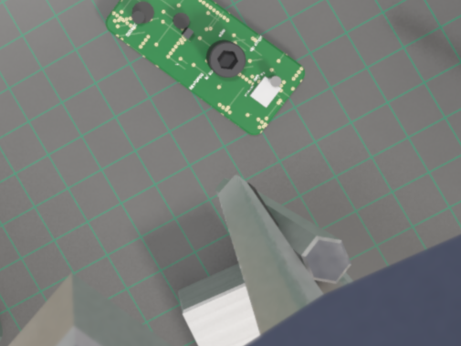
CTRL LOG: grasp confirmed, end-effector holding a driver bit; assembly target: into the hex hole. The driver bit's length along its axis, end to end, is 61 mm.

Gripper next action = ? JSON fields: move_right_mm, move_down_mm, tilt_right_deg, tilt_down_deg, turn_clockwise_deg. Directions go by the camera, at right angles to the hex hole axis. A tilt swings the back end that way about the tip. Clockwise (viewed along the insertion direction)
{"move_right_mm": 12.8, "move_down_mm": -17.3, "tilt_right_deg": -2, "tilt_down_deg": 8, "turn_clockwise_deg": -2}
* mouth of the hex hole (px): (227, 60)
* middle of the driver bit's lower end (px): (229, 191)
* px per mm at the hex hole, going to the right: 3.2
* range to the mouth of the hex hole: 24.5 cm
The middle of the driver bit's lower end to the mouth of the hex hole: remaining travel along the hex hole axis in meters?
Unclear when looking along the axis: about 0.082 to 0.107 m. A side view would help.
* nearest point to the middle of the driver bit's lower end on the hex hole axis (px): (295, 107)
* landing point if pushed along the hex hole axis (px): (186, 114)
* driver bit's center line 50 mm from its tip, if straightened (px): (287, 296)
